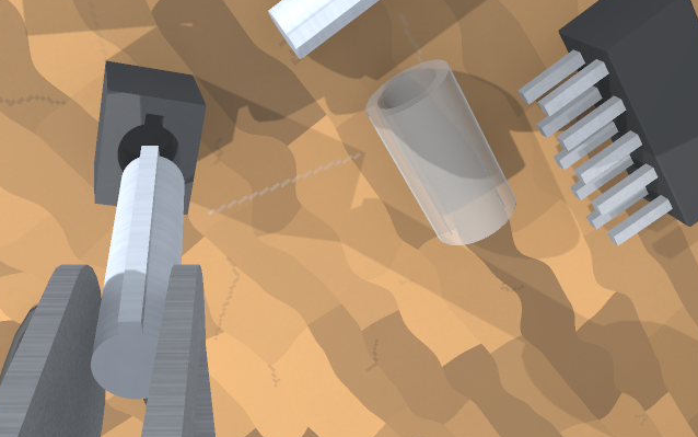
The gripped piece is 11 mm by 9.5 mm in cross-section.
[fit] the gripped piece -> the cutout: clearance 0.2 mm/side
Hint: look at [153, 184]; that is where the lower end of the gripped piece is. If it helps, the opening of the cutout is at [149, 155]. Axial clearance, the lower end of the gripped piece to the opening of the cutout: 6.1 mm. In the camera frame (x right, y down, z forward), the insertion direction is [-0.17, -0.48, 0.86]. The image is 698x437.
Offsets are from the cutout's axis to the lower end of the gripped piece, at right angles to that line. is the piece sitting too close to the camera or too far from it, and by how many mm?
too far from the camera, 2.5 mm

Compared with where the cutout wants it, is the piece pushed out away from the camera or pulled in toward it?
Pushed out

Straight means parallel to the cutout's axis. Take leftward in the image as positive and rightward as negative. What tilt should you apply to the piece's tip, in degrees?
8°

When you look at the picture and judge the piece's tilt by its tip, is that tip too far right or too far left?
The tip is too far right.

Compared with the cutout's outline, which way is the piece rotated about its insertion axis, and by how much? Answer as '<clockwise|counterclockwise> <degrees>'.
counterclockwise 12

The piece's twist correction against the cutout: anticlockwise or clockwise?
The twist correction is clockwise.

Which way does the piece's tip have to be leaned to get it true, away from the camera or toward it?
Away

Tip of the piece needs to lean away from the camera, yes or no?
Yes
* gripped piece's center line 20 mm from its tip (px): [145, 255]
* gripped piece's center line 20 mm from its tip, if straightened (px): [162, 236]
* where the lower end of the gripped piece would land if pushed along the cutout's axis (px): [150, 170]
